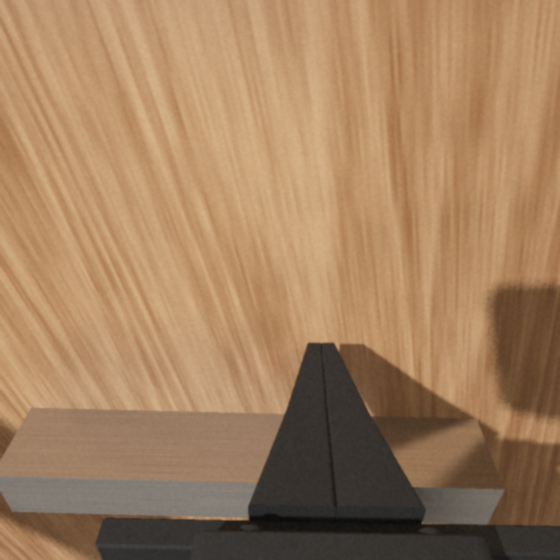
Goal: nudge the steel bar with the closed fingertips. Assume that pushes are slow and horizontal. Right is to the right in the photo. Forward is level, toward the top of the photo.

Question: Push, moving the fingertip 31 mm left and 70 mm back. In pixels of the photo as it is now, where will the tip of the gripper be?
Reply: (232, 480)

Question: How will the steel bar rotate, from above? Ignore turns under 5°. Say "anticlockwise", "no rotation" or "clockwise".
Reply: no rotation

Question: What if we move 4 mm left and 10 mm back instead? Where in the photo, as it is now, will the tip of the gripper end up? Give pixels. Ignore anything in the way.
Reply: (306, 375)

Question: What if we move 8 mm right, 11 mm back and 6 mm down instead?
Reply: (340, 362)

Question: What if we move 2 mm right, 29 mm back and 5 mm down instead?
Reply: (322, 402)

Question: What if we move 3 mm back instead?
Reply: (319, 359)
